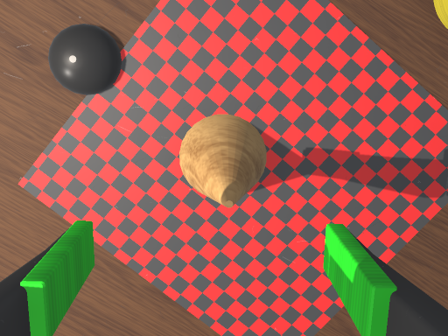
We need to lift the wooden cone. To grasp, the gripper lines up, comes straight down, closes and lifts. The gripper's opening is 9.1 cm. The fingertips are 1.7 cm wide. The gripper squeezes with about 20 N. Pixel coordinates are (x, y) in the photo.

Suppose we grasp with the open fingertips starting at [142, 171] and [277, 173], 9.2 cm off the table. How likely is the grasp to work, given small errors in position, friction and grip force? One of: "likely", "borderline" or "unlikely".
borderline
